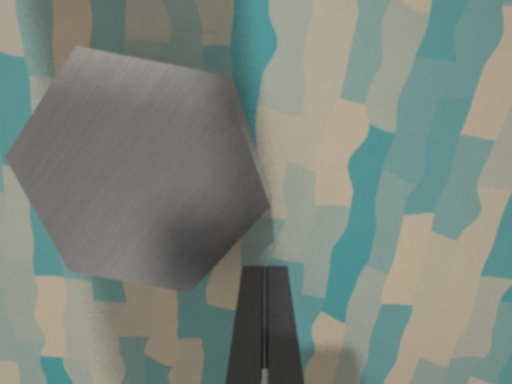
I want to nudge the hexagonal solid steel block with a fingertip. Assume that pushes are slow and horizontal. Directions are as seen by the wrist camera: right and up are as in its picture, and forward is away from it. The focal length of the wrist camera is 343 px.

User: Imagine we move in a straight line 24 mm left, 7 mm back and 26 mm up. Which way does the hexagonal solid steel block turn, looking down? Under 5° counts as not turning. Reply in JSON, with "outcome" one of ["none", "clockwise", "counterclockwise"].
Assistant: {"outcome": "none"}
